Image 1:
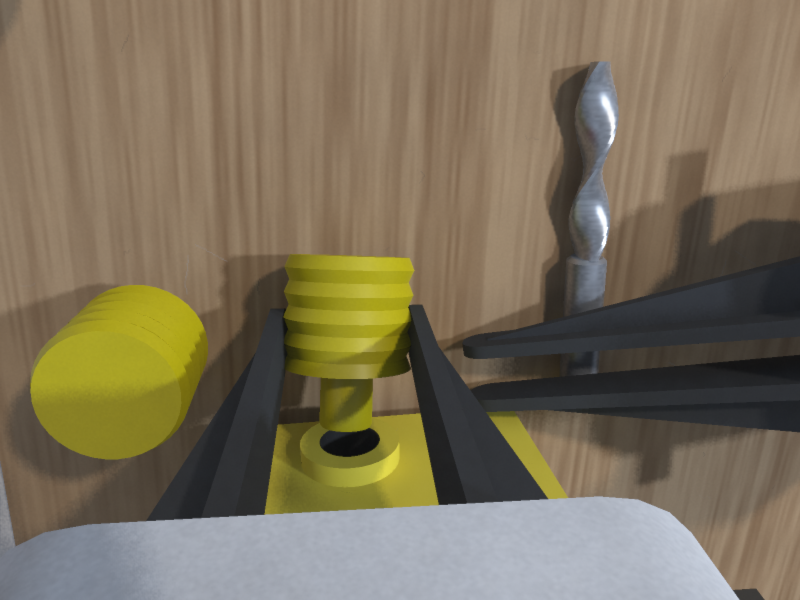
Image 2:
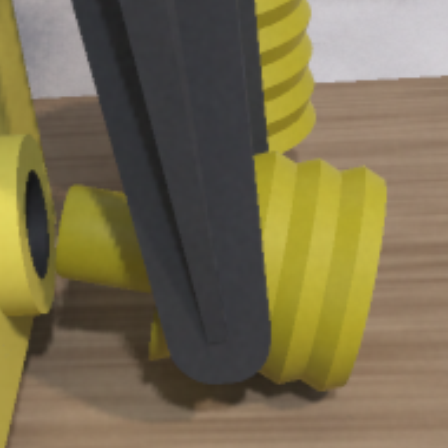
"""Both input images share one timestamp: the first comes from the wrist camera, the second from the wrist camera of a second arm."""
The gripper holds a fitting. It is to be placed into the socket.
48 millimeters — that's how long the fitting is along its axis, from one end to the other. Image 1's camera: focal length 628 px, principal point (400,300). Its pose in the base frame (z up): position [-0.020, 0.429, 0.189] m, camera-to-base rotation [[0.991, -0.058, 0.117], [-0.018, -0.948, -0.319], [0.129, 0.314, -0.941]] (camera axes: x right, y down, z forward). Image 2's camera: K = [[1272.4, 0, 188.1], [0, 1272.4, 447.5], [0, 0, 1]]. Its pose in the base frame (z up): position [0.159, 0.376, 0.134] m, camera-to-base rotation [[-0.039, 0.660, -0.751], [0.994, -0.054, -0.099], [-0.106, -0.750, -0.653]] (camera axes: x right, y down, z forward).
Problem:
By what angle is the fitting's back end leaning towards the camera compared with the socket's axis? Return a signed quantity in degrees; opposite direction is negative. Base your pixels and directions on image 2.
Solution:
-3

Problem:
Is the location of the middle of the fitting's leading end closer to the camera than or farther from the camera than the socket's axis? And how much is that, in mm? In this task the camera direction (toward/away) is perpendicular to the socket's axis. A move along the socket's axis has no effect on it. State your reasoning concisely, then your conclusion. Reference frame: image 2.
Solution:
Image 2: tip at (64,230), socket at (37,224)
Image 1: tip at (345,424), socket at (349,440)
Let g be the gap along the axis, d the offset away from image 2's camera, and s the offset downward in image 2
s ≈ 1.2 mm
In image 2 it looks 4.2 mm out along the axis: 0.98 g + 0.2 d = 4.2
In image 1 it looks -0.9 mm across the axis (right is positive): -0.87 d + 0.49 s = -0.9
Solving: g = 3.9 mm, d = 1.7 mm
=> Farther, 1.7 mm

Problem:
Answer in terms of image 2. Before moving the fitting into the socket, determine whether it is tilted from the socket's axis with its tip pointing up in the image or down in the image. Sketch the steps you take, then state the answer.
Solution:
Tip at (64,230)
30 mm back along its center line: (249,263)
If it were straight, that would be at (251,217)
The difference has a component of 46.6 px down in the image
At about 6.36 px/mm, that's 46.6 / 6.36 = 7.3 mm
Its back end leans asin(7.3 / 30) = 14° that way, so its tip points up in the image
=> Up

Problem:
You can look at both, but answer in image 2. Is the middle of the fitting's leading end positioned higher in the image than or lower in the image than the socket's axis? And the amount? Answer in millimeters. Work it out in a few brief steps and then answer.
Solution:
Tip at (64,230), socket at (37,224)
Gap along the axis ≈ 4.0 mm
Pushed straight in, it lands at (40,232)
Its miss has a component of 7.6 px down in the image
Scale that way ≈ 6.36 px/mm
Offset = 7.6 / 6.36 = 1.2 mm
=> Lower, 1.2 mm
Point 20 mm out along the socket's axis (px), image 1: (346,376)
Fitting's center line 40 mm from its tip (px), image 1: (349,285)
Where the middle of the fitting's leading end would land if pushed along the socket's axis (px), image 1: (346,436)
